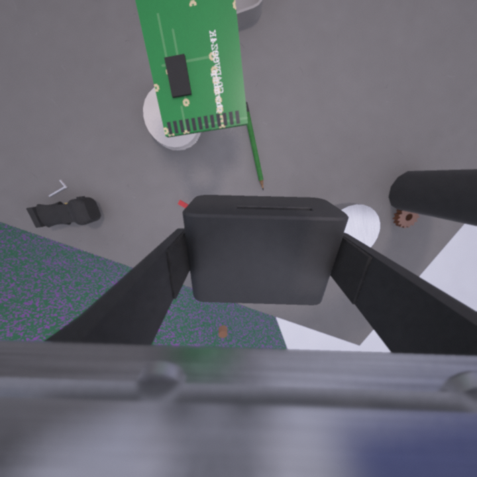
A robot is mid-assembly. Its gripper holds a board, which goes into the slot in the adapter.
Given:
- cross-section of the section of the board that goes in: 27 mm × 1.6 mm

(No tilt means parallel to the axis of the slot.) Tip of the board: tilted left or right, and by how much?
Right by 9°

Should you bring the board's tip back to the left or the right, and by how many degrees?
The left, 9°

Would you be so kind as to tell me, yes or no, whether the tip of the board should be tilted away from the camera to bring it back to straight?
Yes

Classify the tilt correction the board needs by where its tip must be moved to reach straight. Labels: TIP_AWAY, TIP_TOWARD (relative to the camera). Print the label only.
TIP_AWAY

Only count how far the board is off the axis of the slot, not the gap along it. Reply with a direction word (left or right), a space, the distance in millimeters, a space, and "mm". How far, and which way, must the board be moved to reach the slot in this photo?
right 25 mm
